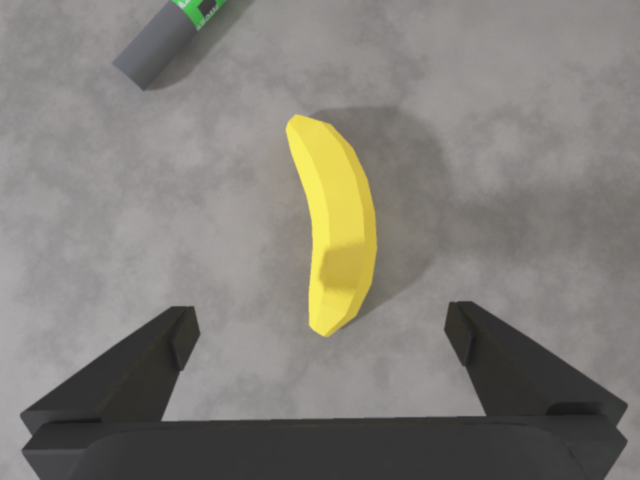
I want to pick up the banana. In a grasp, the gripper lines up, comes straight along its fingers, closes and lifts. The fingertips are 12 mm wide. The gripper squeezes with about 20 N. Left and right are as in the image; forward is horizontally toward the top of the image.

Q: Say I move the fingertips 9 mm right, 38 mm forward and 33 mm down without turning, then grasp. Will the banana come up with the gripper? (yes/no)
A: yes

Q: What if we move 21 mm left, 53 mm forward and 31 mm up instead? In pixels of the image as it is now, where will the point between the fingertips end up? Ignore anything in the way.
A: (236, 124)

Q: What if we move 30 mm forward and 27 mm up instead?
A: (322, 217)

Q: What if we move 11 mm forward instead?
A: (321, 285)

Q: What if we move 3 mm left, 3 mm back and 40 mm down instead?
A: (315, 309)
